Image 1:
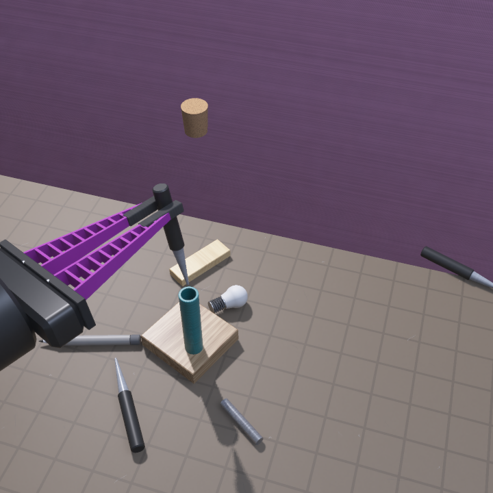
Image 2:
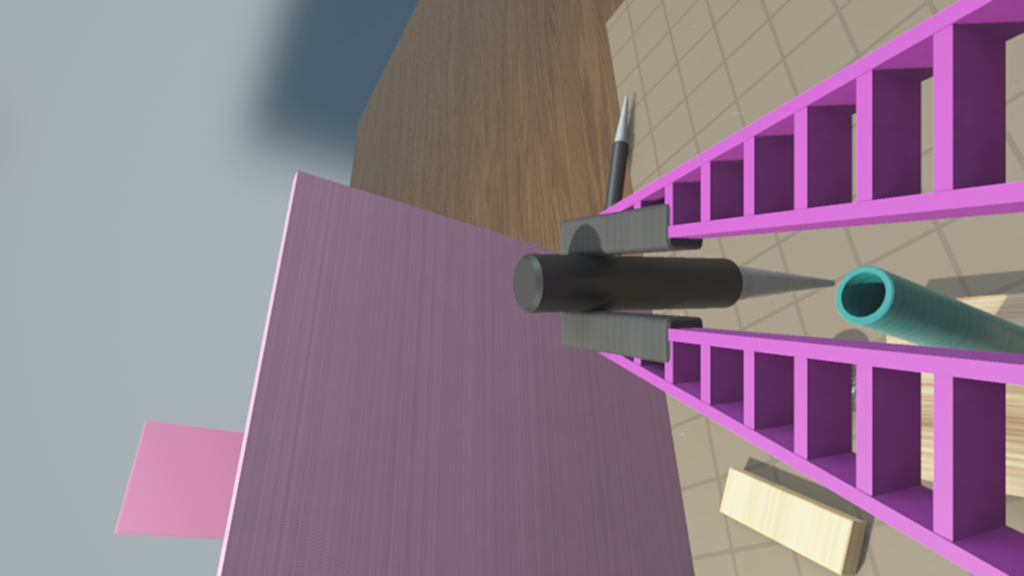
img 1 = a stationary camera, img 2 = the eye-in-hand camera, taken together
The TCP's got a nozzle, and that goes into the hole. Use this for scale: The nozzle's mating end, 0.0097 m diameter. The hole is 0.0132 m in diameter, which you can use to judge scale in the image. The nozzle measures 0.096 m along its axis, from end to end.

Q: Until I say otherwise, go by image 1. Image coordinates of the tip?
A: [187, 284]
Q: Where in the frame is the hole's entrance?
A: [188, 294]
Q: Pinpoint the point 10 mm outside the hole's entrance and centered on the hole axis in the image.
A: [187, 286]
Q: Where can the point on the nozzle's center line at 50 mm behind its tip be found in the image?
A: [174, 236]
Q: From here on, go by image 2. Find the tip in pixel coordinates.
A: [832, 283]
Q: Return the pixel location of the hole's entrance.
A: [862, 294]
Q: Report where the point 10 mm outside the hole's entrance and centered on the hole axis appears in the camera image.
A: [840, 286]
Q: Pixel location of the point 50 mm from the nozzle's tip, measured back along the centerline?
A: [692, 283]
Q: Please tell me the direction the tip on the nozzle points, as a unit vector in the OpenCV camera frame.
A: [0.89, 0.00, 0.45]
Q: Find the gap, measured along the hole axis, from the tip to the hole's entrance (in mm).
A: 13.1 mm
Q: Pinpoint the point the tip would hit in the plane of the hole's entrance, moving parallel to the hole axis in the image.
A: [861, 294]
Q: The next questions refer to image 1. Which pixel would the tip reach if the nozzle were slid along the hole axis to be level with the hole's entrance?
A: [188, 293]
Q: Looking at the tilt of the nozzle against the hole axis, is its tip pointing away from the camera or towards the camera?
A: Towards
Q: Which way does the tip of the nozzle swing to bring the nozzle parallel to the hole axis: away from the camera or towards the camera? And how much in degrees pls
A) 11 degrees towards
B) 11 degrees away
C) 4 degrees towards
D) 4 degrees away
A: B
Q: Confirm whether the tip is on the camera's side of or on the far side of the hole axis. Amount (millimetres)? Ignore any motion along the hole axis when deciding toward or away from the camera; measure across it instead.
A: Far side, 0.1 mm
